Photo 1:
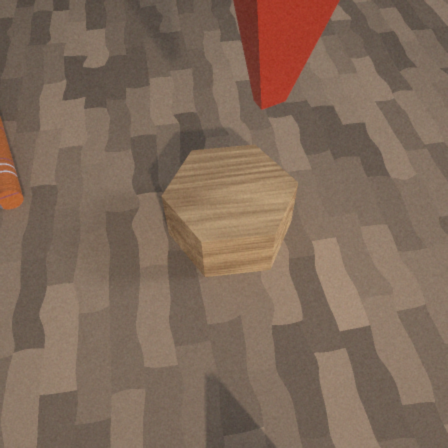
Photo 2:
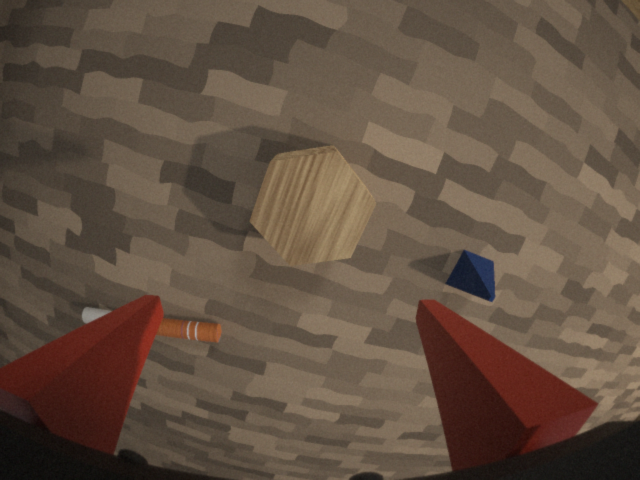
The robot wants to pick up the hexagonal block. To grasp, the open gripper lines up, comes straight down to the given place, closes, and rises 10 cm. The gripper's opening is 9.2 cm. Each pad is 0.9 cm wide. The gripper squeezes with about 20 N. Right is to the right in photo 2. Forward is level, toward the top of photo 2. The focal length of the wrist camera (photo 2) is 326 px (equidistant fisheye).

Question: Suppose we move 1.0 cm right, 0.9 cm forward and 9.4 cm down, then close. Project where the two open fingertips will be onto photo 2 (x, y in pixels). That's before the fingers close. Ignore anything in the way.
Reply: [239, 205] and [392, 206]

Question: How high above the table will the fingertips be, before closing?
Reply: 3.1 cm

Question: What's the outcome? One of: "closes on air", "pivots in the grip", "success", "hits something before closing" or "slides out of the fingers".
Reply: success

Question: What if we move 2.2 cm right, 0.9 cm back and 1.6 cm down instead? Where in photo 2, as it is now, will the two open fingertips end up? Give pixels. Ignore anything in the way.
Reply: [230, 304] and [453, 303]

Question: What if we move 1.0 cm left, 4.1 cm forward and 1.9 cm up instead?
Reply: [80, 216] and [421, 215]
